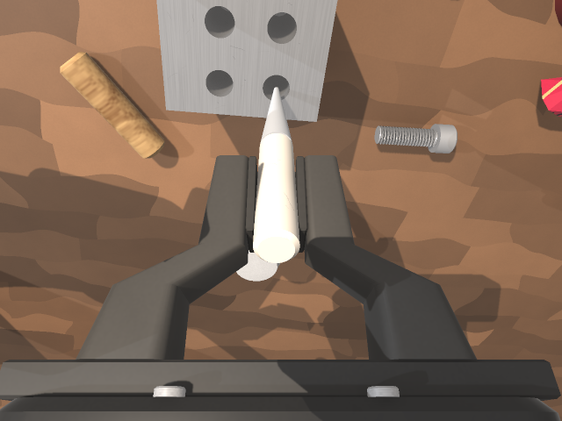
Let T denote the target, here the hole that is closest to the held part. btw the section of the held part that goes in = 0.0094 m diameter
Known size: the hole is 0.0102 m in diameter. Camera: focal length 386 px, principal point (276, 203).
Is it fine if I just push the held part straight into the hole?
Yes. It's lined up and straight, so slide it straight in.
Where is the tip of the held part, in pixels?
(276, 89)
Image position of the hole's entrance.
(276, 88)
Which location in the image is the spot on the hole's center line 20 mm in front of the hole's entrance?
(277, 110)
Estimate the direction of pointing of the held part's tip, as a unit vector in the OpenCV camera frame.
[0.00, -0.61, 0.79]
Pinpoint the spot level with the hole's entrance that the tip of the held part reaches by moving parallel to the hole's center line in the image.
(276, 87)
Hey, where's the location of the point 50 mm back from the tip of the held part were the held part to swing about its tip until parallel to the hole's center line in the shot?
(279, 159)
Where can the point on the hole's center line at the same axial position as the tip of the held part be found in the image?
(276, 90)
